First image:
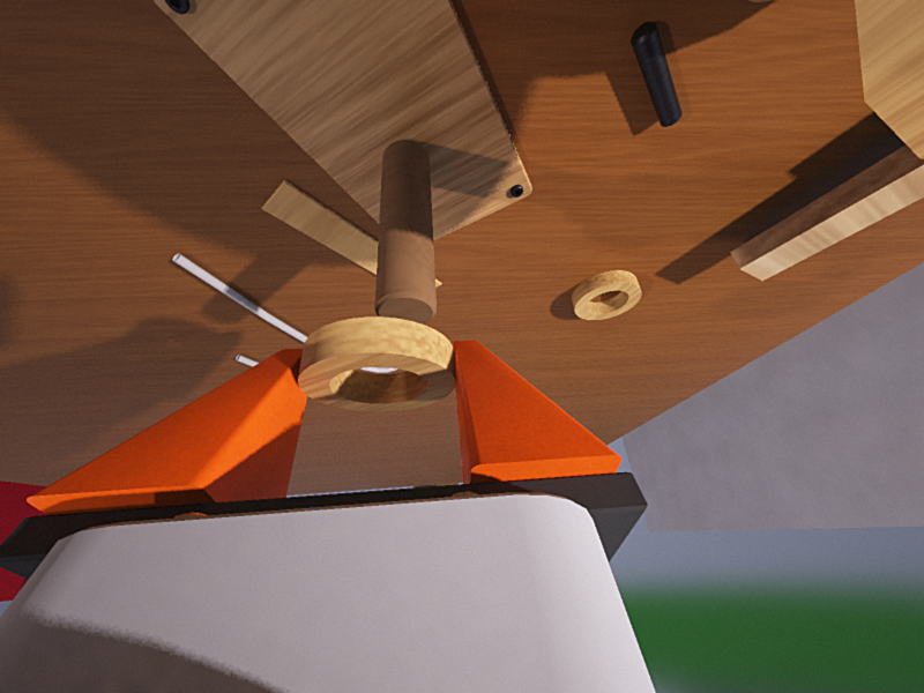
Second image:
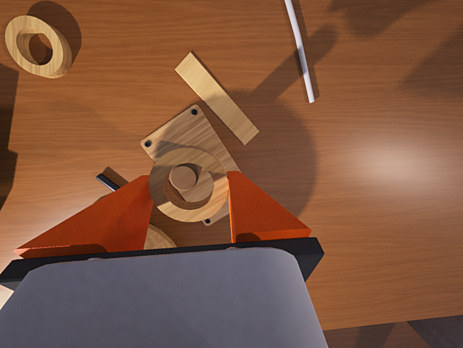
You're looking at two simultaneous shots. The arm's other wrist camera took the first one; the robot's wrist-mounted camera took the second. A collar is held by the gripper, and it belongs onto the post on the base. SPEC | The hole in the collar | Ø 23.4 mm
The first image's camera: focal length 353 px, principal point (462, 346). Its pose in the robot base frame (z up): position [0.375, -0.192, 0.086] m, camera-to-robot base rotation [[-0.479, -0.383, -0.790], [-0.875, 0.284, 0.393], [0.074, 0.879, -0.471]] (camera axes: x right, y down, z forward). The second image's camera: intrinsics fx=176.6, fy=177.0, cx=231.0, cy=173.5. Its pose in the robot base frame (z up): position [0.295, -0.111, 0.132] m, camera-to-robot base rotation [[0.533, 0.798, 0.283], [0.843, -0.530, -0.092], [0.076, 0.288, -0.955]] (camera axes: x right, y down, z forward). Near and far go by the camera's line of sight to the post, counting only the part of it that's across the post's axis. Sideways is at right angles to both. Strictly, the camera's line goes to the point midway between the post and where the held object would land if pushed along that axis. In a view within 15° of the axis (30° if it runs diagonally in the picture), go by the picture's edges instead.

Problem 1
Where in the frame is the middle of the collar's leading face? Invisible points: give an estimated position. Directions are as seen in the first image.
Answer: (381, 355)
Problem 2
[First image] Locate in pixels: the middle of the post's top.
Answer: (406, 313)
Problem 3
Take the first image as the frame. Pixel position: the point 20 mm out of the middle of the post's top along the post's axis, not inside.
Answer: (406, 383)
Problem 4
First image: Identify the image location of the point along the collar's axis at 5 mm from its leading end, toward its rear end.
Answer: (381, 373)
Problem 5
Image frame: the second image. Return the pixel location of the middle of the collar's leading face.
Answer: (191, 181)
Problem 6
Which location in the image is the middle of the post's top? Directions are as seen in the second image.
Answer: (183, 178)
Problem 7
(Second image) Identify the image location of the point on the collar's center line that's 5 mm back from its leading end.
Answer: (190, 184)
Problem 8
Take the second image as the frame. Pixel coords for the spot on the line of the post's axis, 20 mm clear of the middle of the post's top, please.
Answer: (175, 191)
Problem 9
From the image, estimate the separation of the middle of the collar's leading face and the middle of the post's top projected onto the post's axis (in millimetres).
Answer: 11.3 mm
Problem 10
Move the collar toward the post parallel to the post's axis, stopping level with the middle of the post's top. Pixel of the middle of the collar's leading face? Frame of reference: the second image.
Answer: (194, 174)
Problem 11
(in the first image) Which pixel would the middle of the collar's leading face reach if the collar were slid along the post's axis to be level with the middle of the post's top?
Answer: (383, 318)
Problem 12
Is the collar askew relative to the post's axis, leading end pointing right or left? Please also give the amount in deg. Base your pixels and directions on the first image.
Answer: 0°
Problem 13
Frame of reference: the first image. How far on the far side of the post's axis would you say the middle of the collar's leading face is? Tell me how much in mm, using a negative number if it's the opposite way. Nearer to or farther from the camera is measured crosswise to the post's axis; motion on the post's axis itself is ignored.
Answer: 2.6
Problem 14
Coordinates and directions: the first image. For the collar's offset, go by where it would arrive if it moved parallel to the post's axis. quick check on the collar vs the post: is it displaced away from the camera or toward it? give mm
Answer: away from the camera, 2.6 mm
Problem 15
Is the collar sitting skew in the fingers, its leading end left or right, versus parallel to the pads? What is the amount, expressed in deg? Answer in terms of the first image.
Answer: 0°
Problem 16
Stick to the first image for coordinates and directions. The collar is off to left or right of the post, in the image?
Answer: Left
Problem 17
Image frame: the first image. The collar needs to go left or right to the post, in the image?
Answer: Right
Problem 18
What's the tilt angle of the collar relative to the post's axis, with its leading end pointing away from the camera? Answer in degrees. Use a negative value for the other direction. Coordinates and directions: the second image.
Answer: 0
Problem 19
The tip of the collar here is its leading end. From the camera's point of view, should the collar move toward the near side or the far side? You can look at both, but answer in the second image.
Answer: Toward the far side.
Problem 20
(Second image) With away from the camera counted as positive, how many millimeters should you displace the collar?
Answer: 4.7 mm
